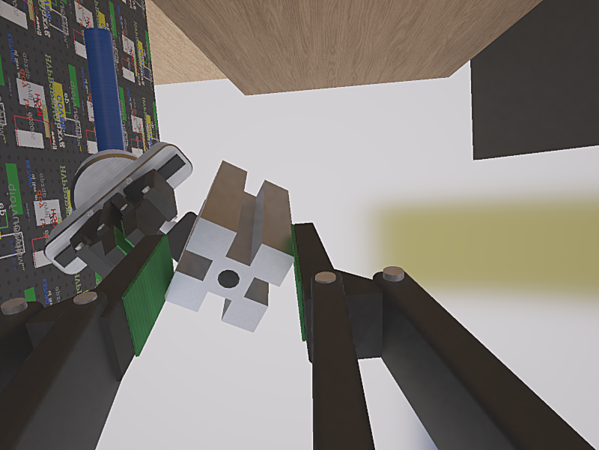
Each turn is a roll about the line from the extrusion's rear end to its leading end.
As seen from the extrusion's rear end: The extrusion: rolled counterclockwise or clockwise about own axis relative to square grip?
clockwise

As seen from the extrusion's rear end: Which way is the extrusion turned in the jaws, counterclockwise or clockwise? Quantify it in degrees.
clockwise, 30°
